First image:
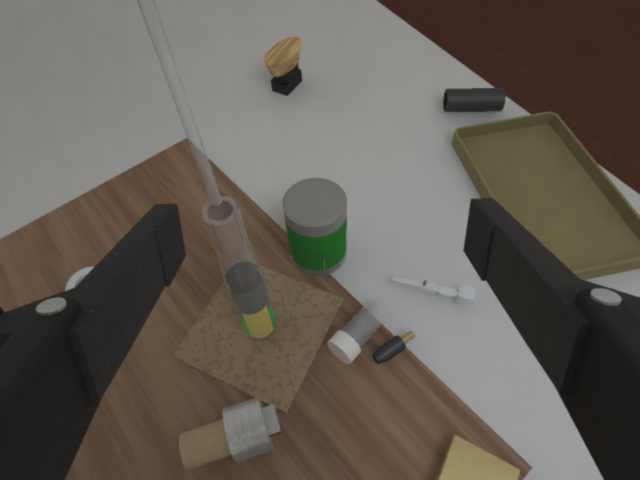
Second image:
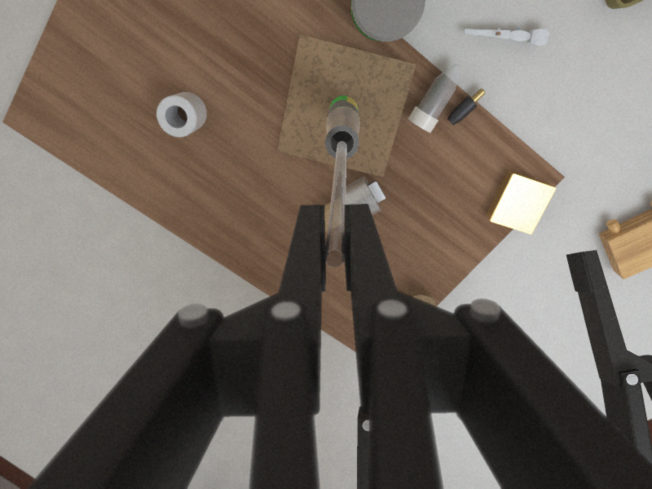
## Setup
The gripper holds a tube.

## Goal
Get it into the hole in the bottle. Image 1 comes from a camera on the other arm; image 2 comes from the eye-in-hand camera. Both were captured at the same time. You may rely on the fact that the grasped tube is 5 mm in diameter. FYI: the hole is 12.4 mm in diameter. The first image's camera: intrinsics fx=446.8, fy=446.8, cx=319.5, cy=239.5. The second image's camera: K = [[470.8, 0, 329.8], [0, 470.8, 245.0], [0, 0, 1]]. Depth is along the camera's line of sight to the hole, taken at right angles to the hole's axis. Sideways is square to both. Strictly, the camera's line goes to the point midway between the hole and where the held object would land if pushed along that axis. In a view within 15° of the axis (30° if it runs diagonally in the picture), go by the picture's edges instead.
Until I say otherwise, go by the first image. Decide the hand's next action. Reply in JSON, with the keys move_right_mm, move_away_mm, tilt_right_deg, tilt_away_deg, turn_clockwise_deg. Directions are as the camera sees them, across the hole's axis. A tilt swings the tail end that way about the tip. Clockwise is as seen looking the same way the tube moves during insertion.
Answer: {"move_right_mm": 0.2, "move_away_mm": 0.2, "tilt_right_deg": 0, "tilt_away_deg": 0, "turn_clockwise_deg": 0}
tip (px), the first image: (216, 201)
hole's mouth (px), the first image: (220, 210)
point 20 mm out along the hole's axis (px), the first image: (209, 181)
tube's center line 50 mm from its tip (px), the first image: (185, 113)
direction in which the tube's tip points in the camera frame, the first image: [0.04, 0.59, 0.81]
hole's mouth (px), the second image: (342, 142)
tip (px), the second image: (341, 146)
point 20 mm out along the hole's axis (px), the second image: (341, 150)
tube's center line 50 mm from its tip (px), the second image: (340, 170)
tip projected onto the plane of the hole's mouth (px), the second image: (342, 143)
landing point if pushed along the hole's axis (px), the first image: (219, 210)
